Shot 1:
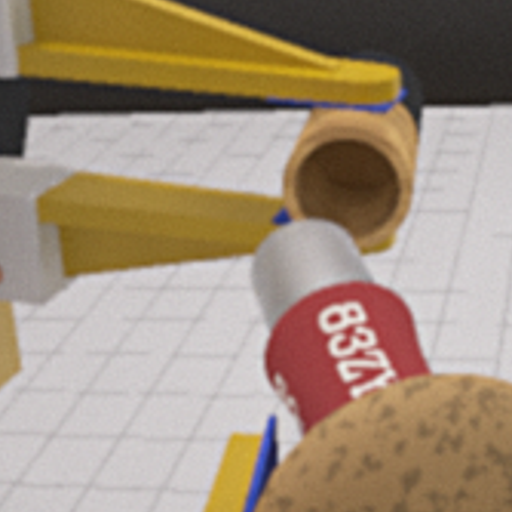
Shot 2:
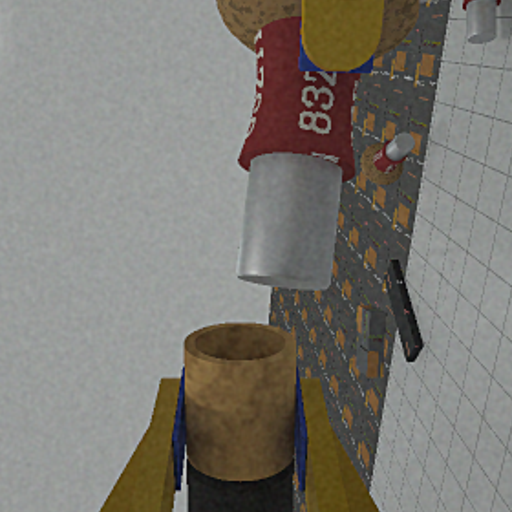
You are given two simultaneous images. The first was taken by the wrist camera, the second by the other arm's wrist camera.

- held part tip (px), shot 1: (303,265)
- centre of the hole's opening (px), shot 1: (347,189)
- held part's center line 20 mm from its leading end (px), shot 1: (351,370)
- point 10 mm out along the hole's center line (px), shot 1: (338,221)
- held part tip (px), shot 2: (282,283)
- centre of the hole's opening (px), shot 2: (240,341)
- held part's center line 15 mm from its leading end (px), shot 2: (295,176)
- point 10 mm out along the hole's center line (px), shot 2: (240,275)
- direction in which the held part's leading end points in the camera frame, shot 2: [-0.13, 0.98, -0.17]
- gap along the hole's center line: 10.1 mm
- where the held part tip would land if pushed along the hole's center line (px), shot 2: (281,353)
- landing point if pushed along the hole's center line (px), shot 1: (315,230)
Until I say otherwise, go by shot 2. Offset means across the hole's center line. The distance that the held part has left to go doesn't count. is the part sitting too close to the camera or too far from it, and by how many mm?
too close to the camera, 3.9 mm
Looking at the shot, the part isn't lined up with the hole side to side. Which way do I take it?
Left
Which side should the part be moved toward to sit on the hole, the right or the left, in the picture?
left
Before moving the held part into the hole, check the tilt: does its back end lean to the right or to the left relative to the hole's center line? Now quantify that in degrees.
7 deg right
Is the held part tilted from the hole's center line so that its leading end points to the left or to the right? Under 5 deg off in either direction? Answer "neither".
left
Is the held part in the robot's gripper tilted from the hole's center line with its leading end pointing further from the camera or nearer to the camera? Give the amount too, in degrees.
22 deg nearer
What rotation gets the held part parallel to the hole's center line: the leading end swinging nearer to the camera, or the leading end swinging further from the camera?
further
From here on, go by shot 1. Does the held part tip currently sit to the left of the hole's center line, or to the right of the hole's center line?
left
